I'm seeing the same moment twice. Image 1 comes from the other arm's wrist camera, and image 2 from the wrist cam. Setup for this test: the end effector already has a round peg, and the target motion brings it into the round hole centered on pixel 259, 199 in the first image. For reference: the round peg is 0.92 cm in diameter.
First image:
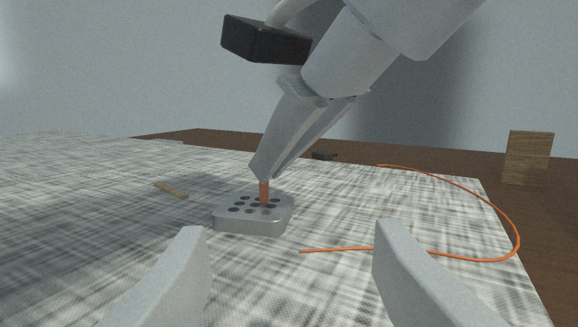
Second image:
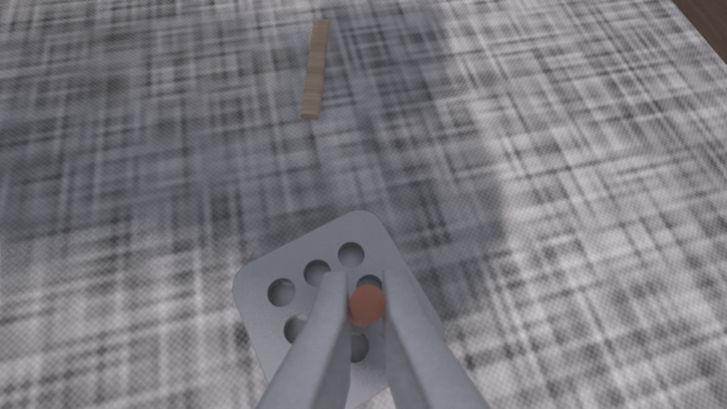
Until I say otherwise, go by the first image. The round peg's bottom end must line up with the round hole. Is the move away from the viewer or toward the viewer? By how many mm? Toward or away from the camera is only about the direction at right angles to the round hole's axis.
9.2 mm away

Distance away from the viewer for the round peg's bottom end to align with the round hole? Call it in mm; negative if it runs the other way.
9.2
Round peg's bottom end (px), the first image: (264, 201)
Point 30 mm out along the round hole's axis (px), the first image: (259, 169)
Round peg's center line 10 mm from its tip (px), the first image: (264, 191)
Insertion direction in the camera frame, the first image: [-0.01, 0.97, 0.23]
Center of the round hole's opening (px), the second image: (369, 288)
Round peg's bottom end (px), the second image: (361, 314)
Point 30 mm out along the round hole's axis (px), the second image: (376, 275)
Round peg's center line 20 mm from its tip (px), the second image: (363, 310)
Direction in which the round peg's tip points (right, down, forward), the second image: [-0.05, 0.38, 0.93]
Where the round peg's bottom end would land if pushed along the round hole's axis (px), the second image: (361, 314)
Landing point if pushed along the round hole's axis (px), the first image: (264, 202)

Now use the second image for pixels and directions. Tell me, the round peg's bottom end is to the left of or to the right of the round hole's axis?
Left

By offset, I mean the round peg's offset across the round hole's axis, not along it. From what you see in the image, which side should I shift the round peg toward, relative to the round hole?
The right

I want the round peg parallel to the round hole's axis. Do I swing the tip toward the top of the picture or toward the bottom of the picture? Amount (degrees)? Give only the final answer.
0 deg

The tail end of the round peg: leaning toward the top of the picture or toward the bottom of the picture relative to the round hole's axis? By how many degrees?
0 deg
